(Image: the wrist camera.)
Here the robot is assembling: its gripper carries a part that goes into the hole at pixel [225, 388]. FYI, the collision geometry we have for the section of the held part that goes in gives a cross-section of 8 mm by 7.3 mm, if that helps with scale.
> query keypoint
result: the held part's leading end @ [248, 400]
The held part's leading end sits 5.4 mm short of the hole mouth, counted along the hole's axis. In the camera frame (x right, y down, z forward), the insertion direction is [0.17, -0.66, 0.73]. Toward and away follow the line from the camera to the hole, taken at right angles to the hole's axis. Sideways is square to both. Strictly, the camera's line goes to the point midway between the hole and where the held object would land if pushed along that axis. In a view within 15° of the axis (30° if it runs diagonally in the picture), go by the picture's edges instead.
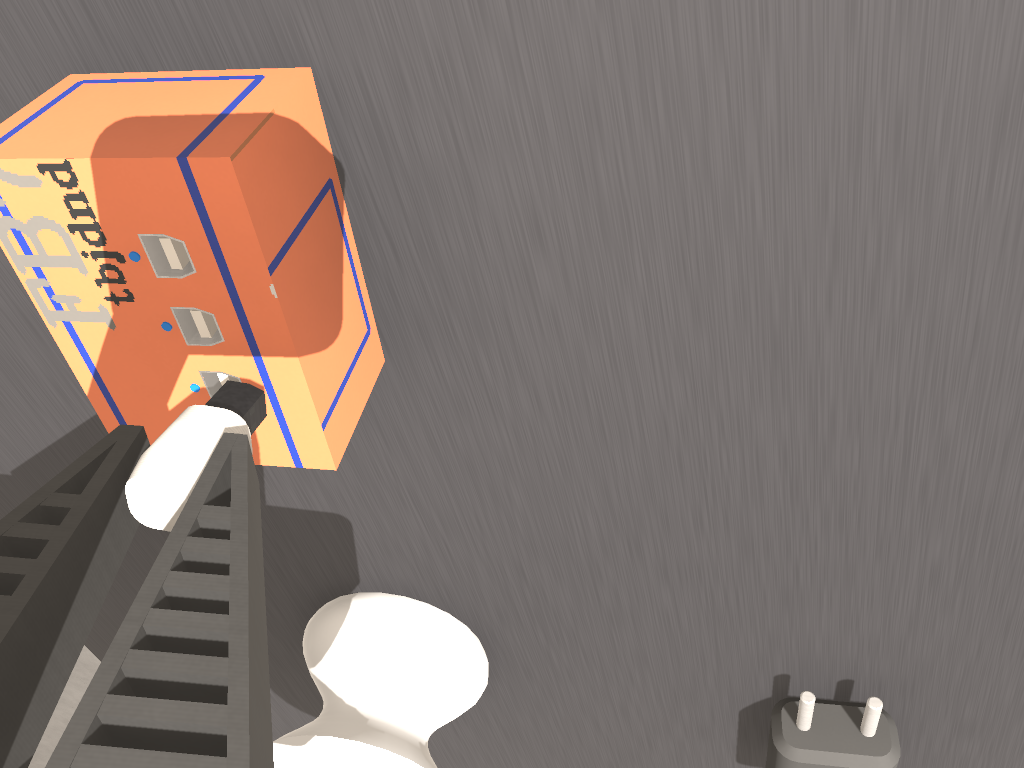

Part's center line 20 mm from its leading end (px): [196, 460]
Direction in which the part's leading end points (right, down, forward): [0.18, -0.50, 0.84]
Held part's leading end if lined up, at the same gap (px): [213, 407]
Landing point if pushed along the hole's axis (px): [259, 381]
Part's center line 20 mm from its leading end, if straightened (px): [202, 477]

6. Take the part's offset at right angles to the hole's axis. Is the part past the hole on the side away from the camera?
No

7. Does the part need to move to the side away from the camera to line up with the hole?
Yes

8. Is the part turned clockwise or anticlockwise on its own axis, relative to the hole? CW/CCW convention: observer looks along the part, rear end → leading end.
Clockwise

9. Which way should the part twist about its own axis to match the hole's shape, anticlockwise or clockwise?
Anticlockwise

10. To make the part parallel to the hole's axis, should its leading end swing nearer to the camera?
Yes

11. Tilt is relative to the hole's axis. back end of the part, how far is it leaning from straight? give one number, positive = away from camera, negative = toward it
-9°

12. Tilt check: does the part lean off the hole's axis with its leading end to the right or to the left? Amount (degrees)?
7° right

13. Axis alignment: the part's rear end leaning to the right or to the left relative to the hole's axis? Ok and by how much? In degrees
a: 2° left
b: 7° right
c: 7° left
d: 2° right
c
